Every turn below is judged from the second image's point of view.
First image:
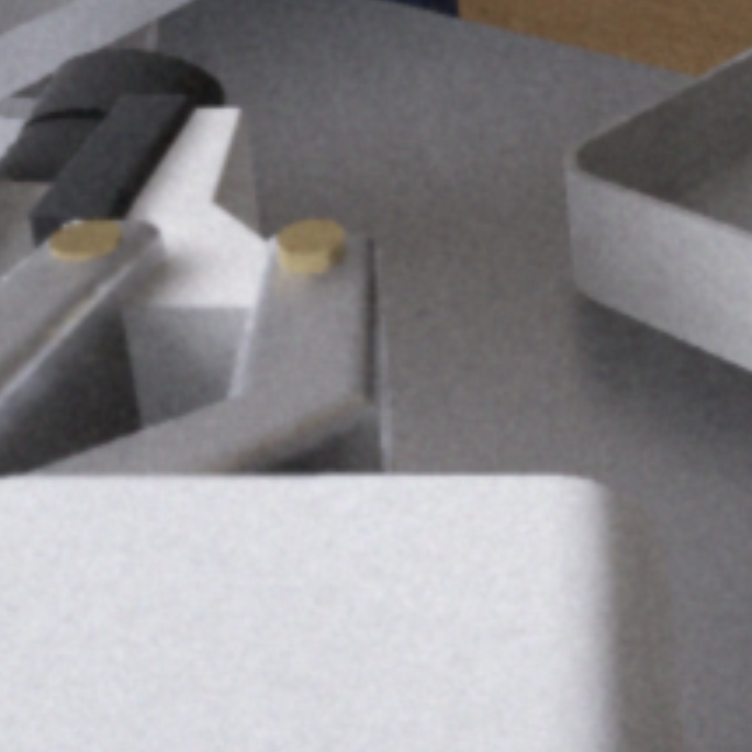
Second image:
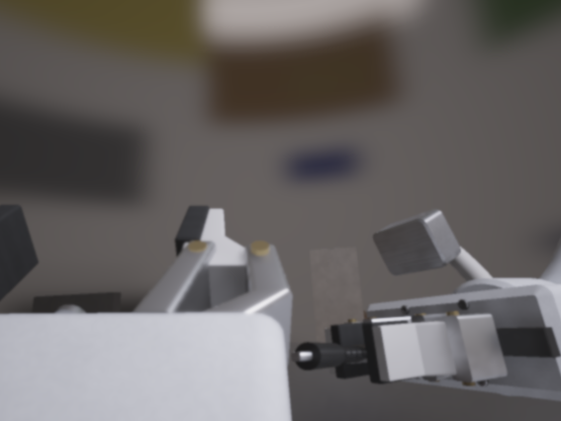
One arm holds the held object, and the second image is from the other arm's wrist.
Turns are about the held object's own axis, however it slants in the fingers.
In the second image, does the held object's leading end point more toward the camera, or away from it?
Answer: Toward

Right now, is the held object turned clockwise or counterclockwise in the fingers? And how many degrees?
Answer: Counterclockwise, 5°
